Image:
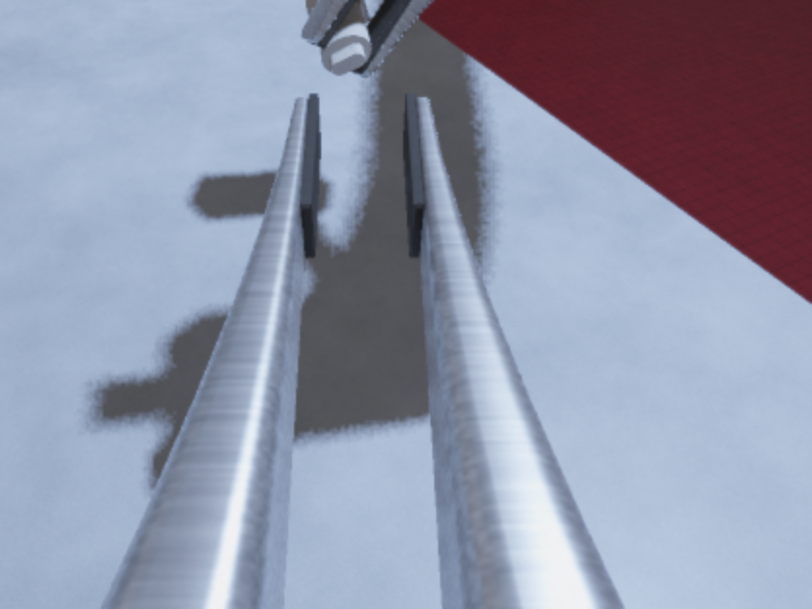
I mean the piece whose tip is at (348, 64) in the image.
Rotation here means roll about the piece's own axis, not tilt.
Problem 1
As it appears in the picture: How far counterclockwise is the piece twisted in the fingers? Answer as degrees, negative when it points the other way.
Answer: -25
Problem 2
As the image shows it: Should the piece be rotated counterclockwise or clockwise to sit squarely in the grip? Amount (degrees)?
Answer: 25 degrees counterclockwise
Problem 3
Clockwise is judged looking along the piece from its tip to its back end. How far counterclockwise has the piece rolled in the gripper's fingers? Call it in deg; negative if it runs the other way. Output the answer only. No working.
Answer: -25
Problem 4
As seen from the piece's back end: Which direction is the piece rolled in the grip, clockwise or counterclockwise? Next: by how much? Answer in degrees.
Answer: 25 degrees counterclockwise
